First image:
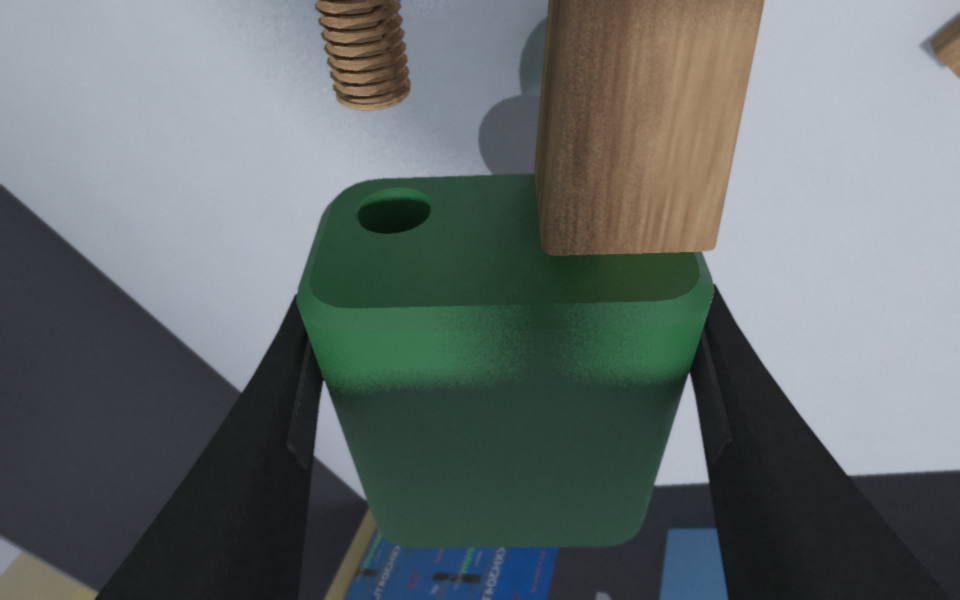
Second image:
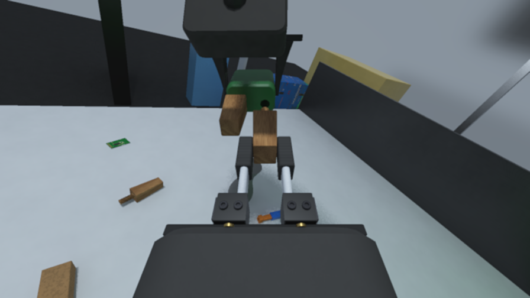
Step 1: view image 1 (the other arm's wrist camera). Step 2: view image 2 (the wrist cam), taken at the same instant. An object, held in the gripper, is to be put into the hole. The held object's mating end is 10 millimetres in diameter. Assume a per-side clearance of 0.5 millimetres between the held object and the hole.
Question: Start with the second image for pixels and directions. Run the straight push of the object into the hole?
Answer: Yes. It's lined up and straight, so push it straight in.
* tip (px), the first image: [373, 94]
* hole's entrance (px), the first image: [393, 209]
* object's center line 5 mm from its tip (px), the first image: [367, 55]
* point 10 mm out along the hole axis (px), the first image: [383, 150]
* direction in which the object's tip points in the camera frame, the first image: [0.04, 0.71, 0.70]
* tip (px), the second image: [264, 111]
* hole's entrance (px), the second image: [265, 104]
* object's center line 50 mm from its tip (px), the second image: [264, 135]
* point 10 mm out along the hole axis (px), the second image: [265, 107]
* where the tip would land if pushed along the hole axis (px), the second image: [264, 104]
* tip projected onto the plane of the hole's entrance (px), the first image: [393, 209]
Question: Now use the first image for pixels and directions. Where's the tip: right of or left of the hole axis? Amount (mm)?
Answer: 0.0 mm
